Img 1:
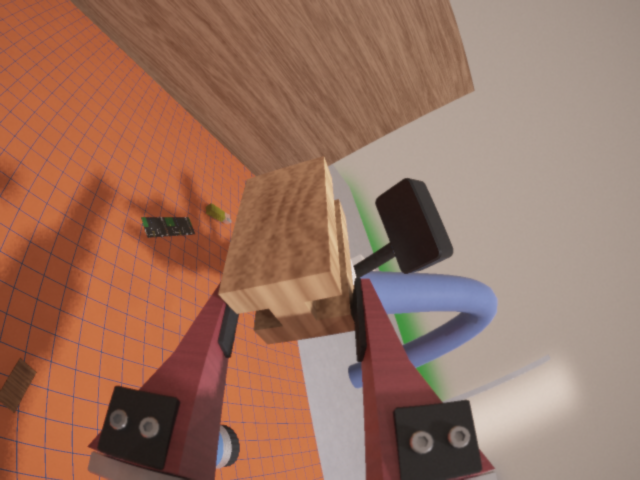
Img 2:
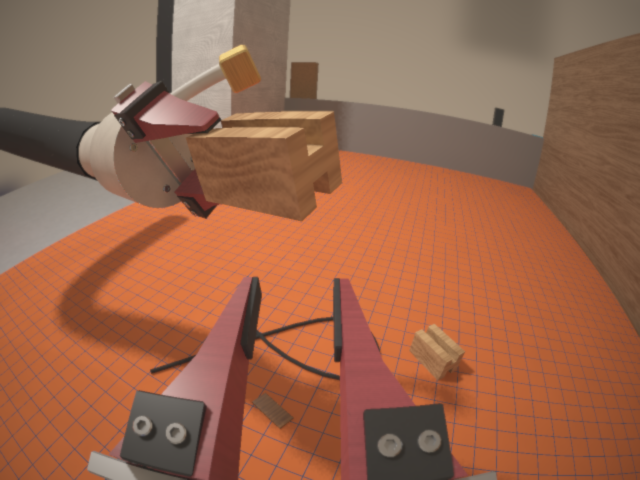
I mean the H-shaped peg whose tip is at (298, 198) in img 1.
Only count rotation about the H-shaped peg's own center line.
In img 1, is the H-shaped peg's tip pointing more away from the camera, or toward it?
away

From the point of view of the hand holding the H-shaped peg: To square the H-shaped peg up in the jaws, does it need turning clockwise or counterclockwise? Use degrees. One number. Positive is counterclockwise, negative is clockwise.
-18

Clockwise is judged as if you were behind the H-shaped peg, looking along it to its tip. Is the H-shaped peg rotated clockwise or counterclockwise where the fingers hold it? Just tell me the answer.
counterclockwise
